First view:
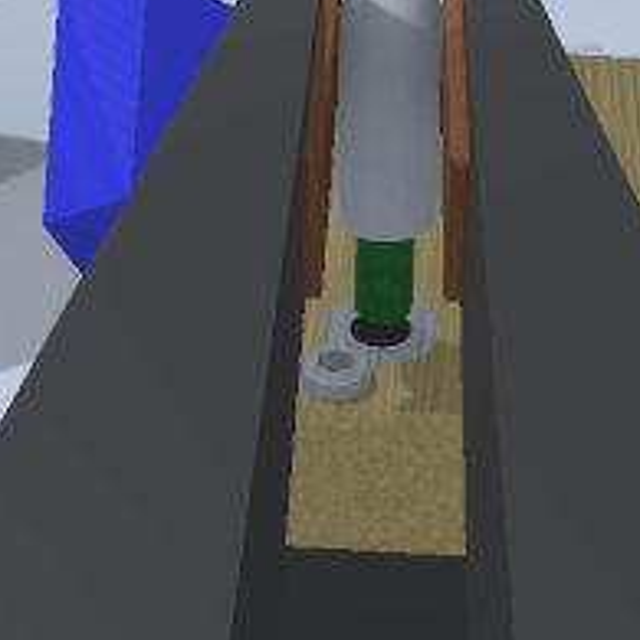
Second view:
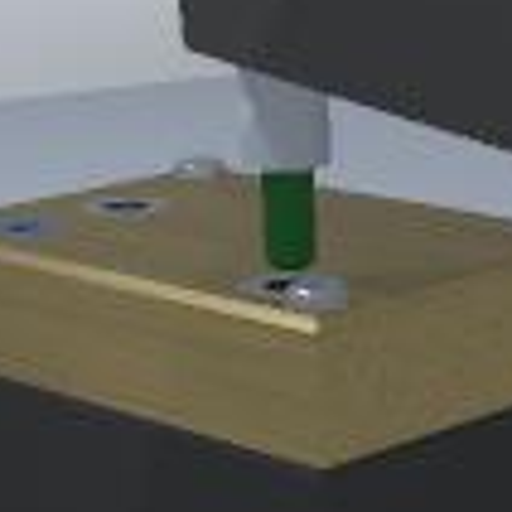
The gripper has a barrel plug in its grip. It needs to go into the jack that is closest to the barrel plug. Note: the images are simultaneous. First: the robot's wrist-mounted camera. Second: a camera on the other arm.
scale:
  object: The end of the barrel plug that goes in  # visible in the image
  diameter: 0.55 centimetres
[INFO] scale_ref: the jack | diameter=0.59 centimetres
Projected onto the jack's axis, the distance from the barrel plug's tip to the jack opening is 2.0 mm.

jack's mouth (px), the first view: (380, 328)
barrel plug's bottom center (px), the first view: (383, 312)
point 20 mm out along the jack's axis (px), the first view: (386, 147)
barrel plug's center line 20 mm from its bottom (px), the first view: (388, 129)
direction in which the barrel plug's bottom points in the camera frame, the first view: [-0.04, 0.89, 0.45]
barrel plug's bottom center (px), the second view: (291, 266)
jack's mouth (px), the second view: (290, 285)
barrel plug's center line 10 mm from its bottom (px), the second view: (287, 172)
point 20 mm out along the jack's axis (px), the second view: (282, 95)
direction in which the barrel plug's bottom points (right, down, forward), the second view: [0.03, 0.94, 0.33]
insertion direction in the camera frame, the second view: [0.02, 0.94, 0.33]
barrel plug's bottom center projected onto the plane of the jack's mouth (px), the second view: (292, 285)
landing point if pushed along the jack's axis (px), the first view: (382, 329)
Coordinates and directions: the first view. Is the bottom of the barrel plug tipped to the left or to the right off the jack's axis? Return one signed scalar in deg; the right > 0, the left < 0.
0
